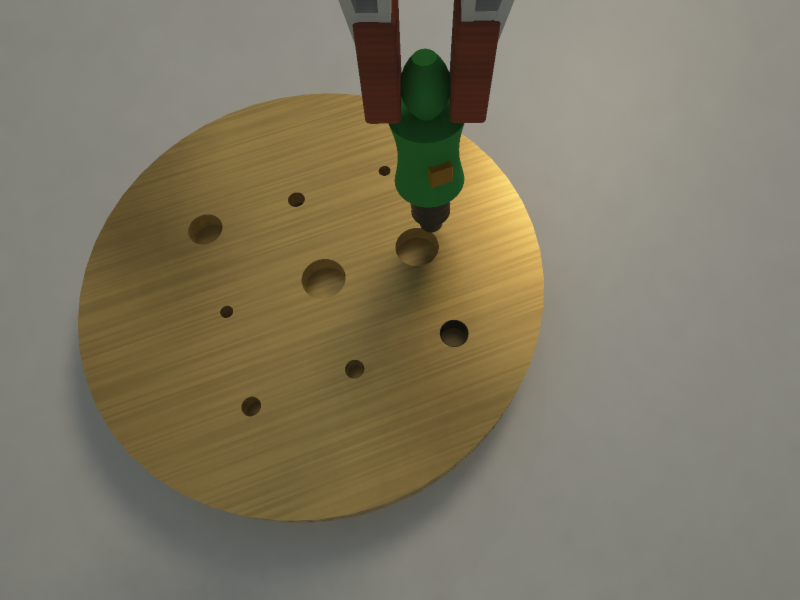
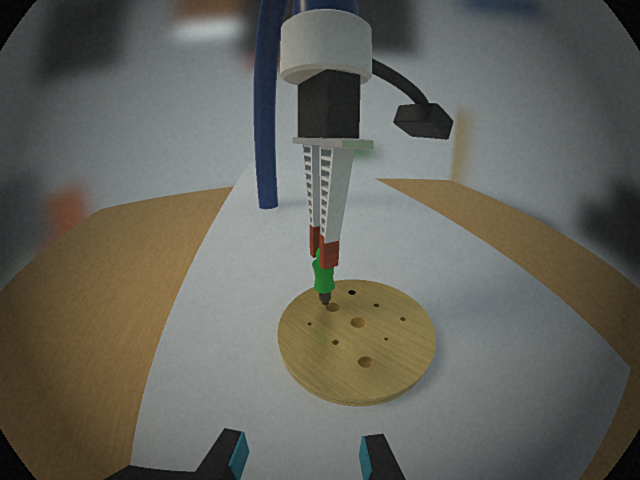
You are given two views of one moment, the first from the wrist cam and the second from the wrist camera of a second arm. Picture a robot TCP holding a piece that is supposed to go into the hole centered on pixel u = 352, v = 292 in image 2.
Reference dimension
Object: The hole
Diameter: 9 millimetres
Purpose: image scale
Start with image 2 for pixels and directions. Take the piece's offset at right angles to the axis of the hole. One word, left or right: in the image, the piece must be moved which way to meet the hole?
right

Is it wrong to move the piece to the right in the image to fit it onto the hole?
No

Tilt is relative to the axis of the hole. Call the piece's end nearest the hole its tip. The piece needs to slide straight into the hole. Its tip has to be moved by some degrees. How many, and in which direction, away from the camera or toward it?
3.5 degrees, toward the camera.

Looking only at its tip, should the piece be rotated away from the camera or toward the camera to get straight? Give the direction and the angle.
Toward the camera, 3.5°

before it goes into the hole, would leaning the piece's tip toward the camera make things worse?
no

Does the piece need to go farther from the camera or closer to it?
Farther from the camera, by 26 mm.

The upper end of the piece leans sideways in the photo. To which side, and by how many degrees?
Left, 2.3°

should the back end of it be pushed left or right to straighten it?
right

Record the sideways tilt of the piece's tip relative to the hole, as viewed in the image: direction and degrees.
Right, 2.3°
